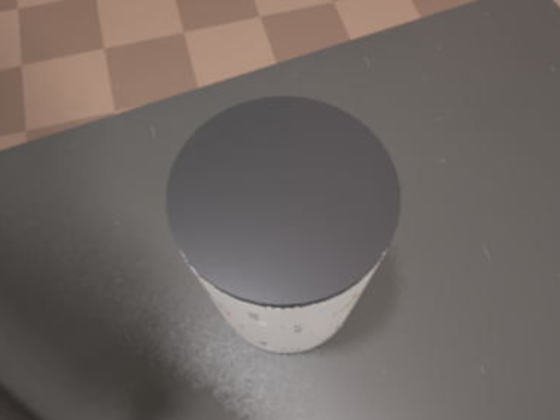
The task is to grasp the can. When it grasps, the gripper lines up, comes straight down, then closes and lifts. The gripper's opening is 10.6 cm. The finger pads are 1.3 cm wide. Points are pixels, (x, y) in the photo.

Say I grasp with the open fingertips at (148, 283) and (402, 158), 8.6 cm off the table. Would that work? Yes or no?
Yes
